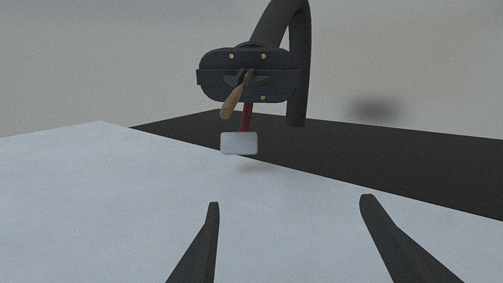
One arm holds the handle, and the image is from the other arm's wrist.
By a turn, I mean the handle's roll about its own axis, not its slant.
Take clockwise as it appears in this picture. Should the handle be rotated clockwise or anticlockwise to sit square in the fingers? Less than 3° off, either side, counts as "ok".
anticlockwise
